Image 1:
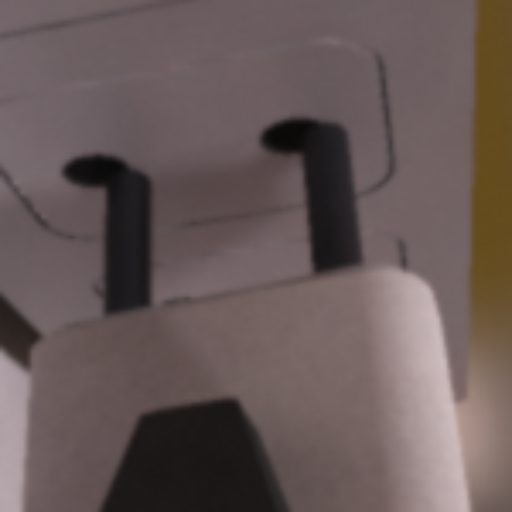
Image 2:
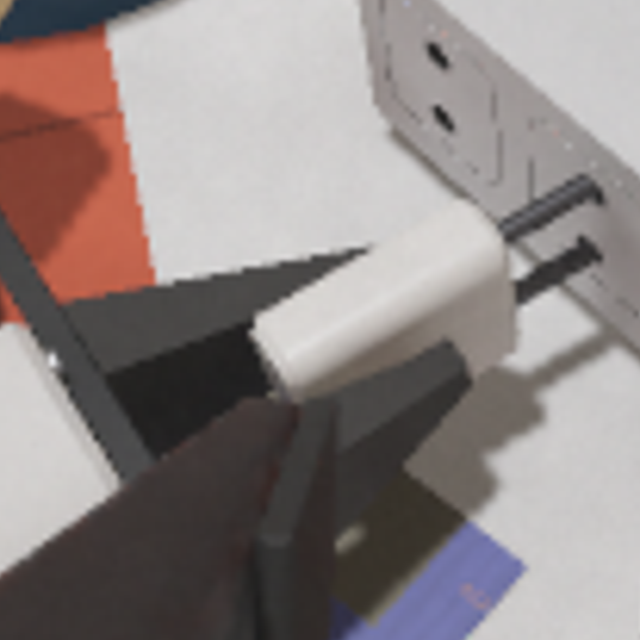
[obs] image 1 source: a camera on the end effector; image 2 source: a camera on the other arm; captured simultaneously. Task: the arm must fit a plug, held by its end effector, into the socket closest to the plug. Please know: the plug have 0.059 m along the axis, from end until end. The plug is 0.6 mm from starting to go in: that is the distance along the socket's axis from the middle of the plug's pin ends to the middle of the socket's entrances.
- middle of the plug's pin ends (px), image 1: x=223, y=157
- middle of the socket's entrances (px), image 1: x=193, y=154
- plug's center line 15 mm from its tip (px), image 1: x=230, y=292
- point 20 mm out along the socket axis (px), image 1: x=209, y=355
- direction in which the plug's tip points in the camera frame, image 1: [-0.02, -0.86, 0.50]
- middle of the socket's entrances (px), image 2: x=591, y=221
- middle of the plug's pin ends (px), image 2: x=591, y=217
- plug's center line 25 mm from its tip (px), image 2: x=464, y=292
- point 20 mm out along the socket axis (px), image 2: x=504, y=296
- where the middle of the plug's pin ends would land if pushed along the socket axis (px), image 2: x=594, y=215
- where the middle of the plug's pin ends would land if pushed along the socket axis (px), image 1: x=223, y=152
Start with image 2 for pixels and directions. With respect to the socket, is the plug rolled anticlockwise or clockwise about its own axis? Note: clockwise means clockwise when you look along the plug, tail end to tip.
anticlockwise
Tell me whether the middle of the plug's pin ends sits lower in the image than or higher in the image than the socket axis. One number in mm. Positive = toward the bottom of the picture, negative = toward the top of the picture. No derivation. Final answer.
-0.4
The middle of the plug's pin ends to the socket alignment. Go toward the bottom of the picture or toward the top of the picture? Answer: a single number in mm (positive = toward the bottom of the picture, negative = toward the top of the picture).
0.4
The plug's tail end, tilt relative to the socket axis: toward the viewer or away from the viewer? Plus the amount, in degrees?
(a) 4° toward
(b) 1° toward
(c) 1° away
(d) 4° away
d
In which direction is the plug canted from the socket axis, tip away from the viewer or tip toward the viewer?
toward
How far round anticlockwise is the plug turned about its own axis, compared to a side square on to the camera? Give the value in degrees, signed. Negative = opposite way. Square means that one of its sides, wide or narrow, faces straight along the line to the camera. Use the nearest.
30
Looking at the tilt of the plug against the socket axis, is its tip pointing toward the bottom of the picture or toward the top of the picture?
down
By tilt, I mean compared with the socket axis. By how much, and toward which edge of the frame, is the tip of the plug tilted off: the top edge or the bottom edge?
10° toward the bottom edge
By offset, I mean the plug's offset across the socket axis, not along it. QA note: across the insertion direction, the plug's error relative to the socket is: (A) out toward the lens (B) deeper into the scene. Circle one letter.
A
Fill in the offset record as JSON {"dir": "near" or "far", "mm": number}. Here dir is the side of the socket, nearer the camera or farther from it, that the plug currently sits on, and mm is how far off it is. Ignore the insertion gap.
{"dir": "near", "mm": 2.8}
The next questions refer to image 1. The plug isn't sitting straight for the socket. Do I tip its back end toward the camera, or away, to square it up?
Away
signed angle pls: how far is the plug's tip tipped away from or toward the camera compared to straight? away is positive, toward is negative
+11°
